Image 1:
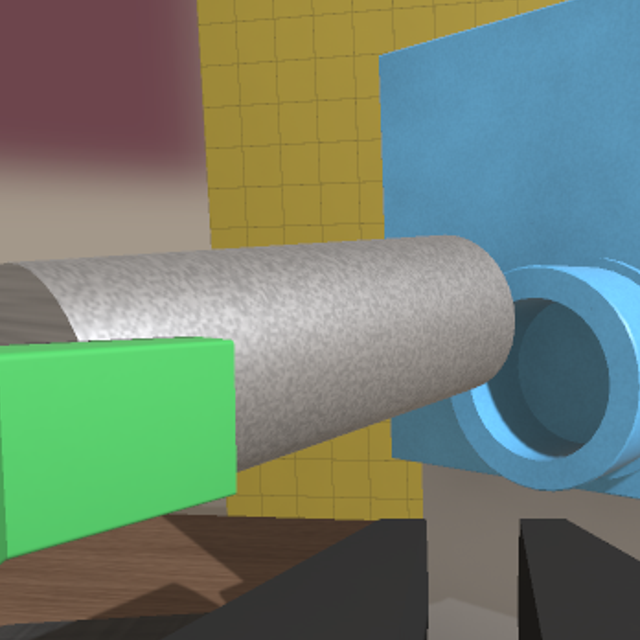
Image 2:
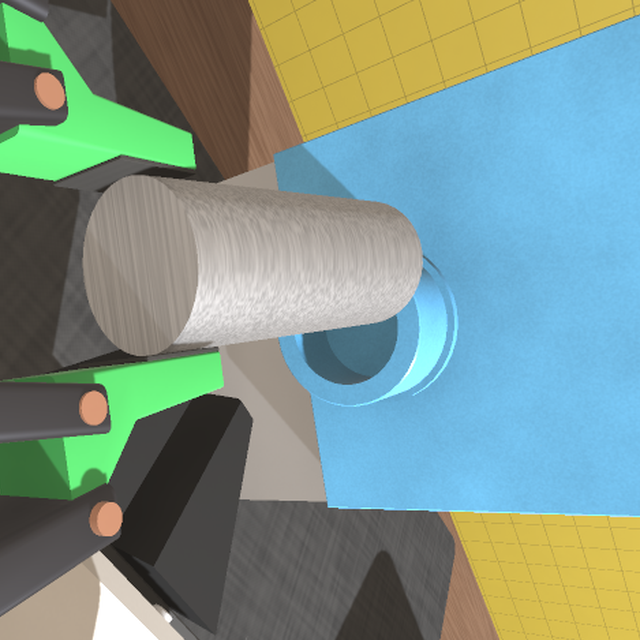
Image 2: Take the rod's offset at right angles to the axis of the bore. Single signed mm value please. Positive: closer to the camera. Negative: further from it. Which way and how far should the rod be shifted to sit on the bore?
-10.8
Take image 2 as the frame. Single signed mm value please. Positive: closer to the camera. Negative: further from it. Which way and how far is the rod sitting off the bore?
10.8
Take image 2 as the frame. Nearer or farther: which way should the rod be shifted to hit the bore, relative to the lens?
Farther
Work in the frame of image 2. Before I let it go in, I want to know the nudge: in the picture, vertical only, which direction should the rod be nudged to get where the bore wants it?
Down
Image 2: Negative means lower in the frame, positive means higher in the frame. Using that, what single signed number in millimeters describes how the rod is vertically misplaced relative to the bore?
+16.4 mm
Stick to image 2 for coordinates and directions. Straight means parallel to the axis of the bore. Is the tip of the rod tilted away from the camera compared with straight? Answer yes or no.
no
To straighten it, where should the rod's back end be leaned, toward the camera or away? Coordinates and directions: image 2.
It should be leaned toward the camera.
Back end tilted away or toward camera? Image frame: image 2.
away
